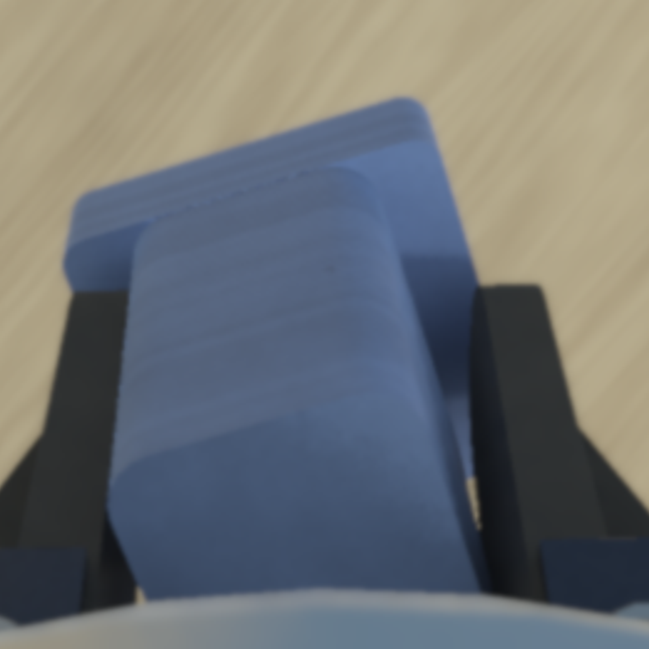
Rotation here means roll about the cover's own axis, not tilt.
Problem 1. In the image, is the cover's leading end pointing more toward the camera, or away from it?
Away

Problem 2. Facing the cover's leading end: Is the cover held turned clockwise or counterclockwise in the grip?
Clockwise

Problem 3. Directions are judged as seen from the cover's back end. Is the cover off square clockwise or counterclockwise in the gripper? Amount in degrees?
17 degrees counterclockwise

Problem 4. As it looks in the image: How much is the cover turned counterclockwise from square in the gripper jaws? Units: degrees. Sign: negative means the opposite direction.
17
